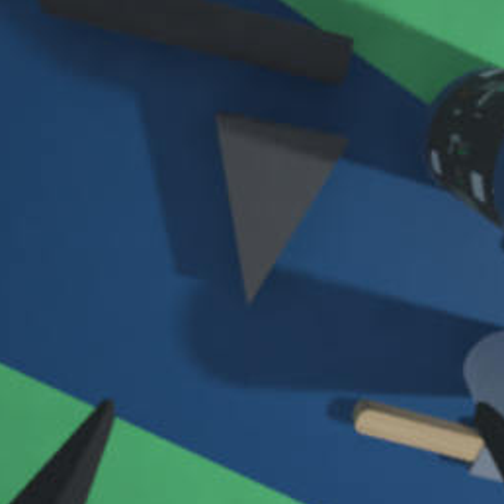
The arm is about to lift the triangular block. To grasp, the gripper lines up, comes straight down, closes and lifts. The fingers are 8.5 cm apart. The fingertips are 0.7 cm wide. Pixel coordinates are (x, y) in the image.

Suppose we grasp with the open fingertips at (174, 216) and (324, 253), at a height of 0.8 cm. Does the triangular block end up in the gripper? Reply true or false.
true
